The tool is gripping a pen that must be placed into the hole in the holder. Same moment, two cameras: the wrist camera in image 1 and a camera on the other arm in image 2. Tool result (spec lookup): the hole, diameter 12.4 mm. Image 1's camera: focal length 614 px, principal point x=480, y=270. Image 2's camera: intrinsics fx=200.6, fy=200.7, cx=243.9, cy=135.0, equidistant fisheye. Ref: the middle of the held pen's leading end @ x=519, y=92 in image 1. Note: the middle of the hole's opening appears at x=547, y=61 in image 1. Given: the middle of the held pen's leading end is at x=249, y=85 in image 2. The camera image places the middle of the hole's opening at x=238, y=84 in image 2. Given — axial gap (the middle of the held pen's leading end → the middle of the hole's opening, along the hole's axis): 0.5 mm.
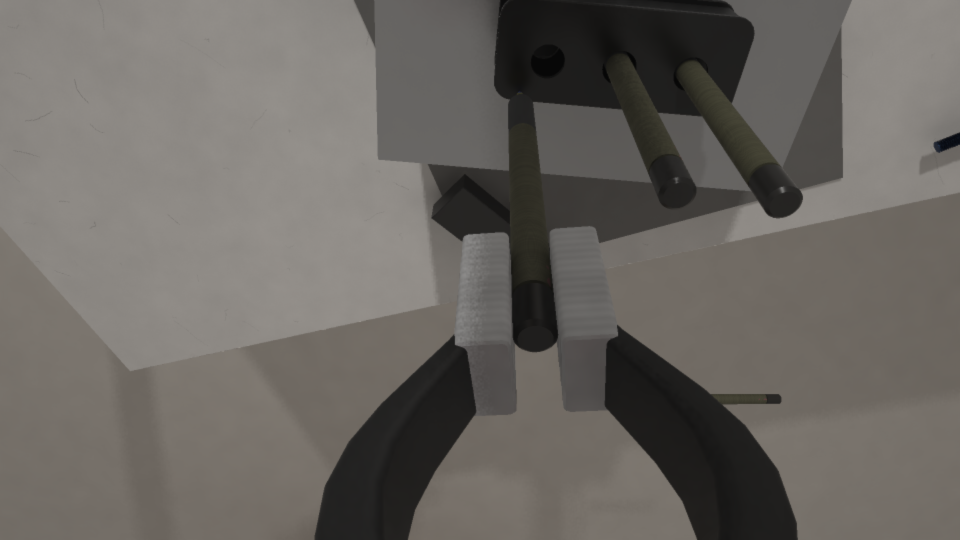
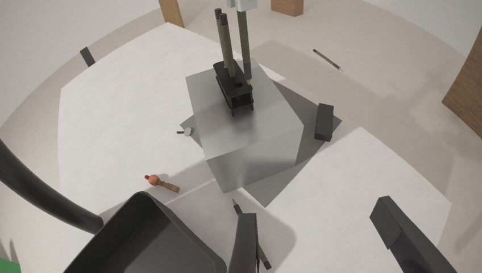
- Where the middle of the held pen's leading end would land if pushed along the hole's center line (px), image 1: x=519, y=92
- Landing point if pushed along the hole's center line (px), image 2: x=249, y=86
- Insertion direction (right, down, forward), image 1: [0.03, -0.60, 0.80]
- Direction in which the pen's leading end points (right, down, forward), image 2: [0.09, 0.59, 0.80]
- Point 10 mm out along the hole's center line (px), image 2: x=237, y=79
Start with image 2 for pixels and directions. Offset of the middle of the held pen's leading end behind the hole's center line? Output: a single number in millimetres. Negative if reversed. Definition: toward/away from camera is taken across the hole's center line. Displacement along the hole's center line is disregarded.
-5
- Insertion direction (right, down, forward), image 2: [0.09, 0.59, 0.80]
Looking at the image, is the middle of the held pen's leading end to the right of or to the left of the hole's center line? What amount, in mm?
Right, 14 mm
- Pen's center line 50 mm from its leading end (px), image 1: x=523, y=151
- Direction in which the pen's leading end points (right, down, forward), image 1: [0.03, -0.60, 0.80]
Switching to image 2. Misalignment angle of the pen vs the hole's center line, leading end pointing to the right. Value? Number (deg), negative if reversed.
0
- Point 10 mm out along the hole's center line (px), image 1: x=549, y=70
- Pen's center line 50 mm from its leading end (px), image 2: x=245, y=53
